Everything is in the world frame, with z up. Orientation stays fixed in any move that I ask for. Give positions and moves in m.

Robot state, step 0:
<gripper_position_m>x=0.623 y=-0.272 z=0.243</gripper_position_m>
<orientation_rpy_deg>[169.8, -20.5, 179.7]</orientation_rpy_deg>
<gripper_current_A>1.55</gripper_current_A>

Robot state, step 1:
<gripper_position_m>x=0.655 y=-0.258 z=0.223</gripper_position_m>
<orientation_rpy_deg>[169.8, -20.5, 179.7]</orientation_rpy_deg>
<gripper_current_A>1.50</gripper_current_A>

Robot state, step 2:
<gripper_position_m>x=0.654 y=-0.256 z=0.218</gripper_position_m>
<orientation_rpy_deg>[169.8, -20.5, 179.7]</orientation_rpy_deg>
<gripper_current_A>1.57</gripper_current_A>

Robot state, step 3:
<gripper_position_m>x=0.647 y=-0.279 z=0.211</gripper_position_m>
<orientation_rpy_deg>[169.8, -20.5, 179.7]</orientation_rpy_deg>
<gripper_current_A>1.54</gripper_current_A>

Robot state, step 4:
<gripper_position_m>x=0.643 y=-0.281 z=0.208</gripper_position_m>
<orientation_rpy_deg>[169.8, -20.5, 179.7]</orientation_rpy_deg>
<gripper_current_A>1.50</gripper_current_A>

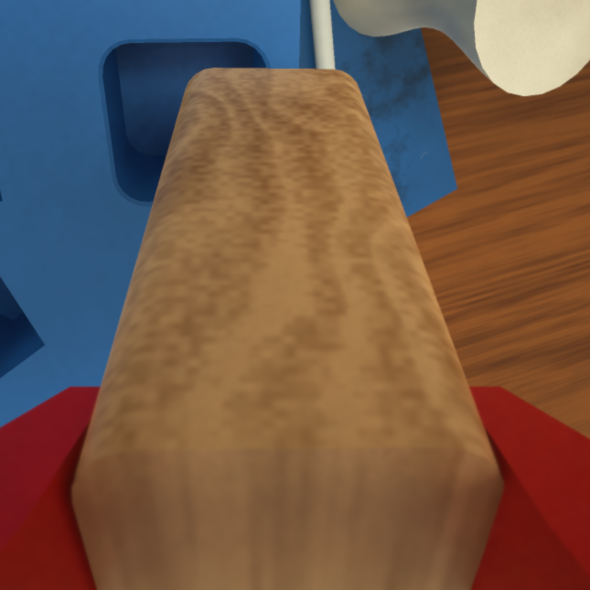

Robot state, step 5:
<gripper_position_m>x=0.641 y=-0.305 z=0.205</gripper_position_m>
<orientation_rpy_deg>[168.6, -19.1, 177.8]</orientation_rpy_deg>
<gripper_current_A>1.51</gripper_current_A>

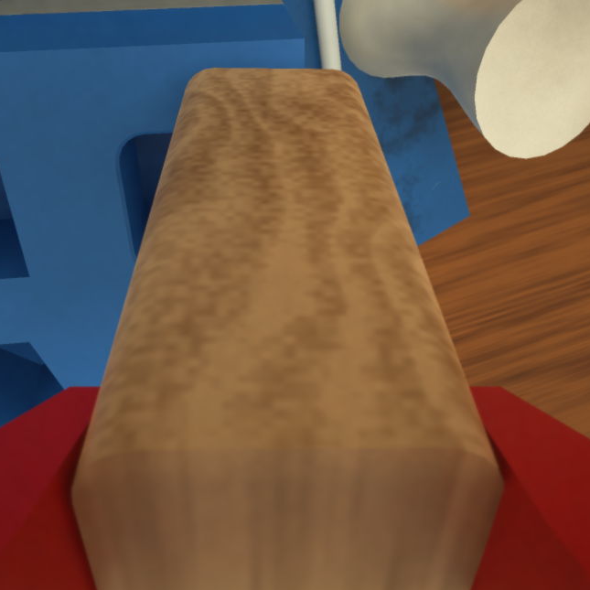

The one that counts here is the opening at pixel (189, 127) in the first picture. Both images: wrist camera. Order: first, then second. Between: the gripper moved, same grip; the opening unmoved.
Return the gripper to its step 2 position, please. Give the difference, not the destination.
x=0.013 y=0.049 z=0.013
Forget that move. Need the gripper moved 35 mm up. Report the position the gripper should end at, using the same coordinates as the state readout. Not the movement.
x=0.641 y=-0.305 z=0.240
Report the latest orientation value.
[168.6, -19.1, 177.8]
